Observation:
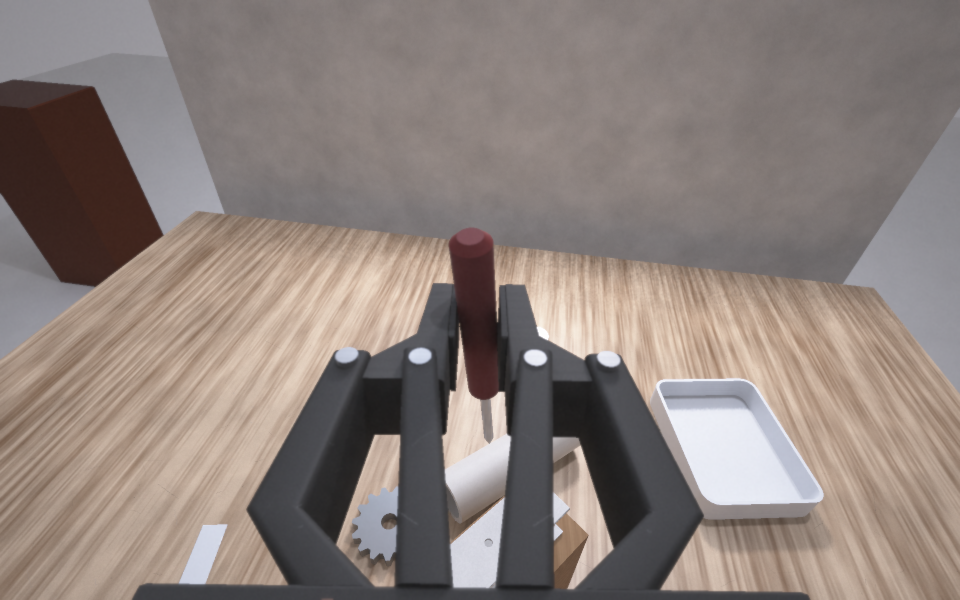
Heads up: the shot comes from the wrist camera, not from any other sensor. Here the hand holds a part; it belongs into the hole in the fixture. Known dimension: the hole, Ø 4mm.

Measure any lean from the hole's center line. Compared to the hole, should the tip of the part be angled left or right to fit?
Left.
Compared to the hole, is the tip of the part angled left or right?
Right.
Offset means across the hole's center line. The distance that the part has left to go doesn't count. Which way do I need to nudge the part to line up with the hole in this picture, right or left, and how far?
Right, 3 mm
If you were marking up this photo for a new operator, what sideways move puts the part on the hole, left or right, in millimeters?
Right, 3 mm
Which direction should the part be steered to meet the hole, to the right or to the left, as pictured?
It should be steered to the right.
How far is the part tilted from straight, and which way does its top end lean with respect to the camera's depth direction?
7 degrees, top end toward the camera
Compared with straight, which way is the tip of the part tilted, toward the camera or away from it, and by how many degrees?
Away from the camera, 7°
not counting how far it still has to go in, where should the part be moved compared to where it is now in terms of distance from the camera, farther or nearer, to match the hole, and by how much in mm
nearer, 4 mm
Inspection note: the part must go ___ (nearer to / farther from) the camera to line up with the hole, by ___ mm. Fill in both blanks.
Nearer to, 4 mm
